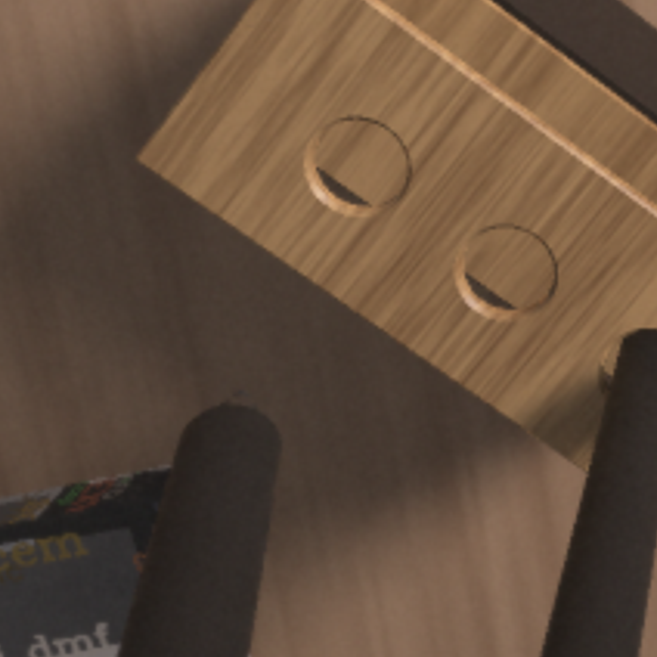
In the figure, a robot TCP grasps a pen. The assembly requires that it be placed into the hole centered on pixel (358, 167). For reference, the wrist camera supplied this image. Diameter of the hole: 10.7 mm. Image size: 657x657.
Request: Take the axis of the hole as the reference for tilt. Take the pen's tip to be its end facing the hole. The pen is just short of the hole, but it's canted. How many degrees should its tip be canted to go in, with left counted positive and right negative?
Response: -13°
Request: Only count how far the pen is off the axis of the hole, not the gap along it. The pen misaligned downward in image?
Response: Yes
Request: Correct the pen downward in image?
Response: No
